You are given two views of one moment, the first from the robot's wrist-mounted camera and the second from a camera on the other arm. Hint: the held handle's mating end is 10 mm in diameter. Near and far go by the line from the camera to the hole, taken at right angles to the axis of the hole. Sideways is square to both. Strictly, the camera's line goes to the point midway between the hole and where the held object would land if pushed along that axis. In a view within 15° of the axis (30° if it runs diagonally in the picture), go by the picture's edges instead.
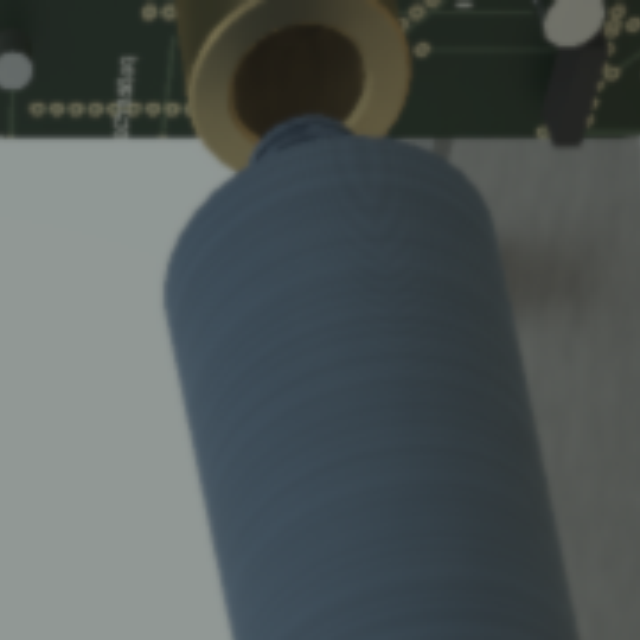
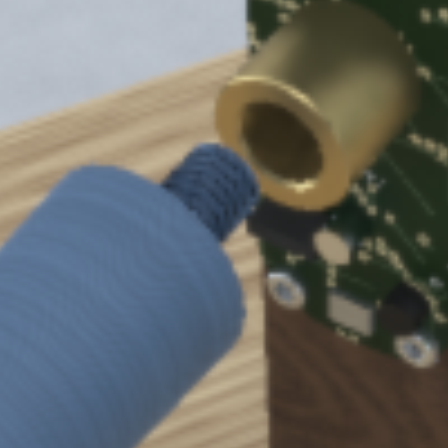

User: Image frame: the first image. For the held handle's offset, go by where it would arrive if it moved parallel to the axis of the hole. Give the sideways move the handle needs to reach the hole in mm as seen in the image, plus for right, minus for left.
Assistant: +1 mm

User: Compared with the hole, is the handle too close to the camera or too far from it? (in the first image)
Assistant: Too far

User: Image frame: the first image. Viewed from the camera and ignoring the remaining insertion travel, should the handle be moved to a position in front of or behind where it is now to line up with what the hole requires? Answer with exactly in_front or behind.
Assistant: in_front
